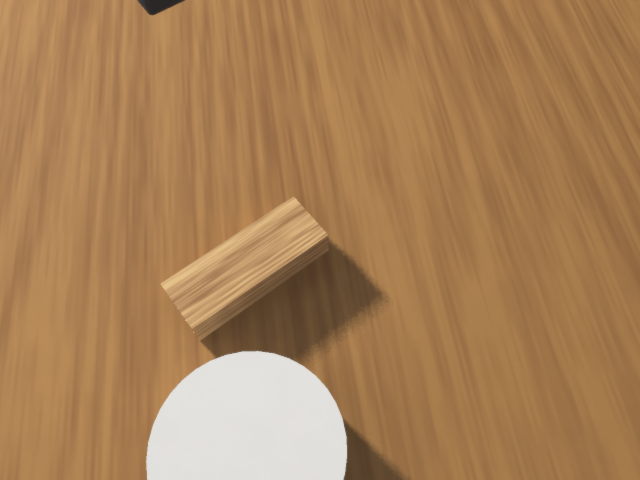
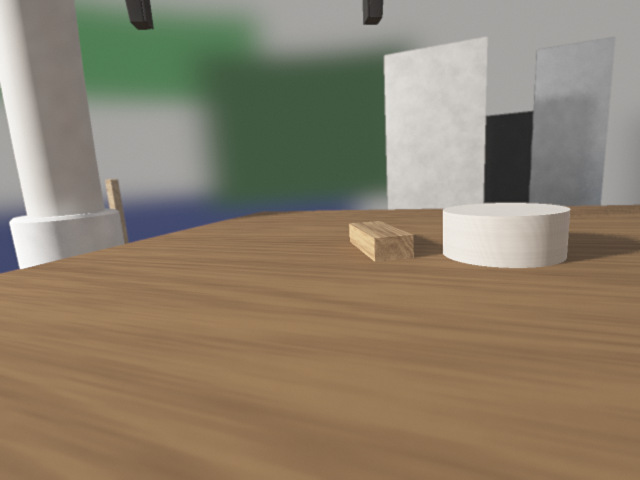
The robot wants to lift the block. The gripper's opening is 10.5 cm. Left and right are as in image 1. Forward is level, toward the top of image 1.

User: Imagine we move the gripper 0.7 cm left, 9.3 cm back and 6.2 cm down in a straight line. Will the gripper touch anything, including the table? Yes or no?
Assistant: No
